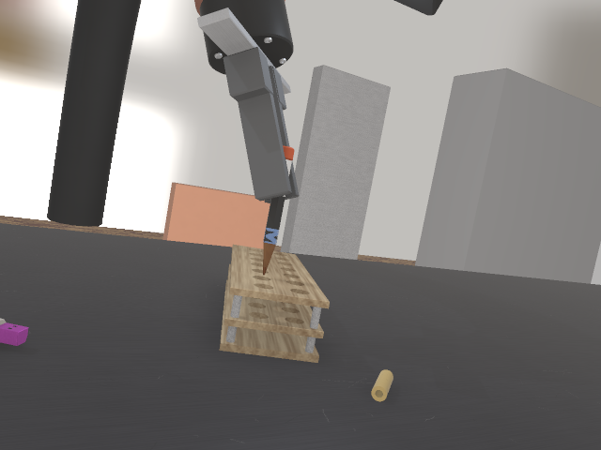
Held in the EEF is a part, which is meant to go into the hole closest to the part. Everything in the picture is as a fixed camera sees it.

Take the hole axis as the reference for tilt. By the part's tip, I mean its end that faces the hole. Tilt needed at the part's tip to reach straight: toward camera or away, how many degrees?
Away, 6°

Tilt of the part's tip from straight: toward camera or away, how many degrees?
Toward, 6°
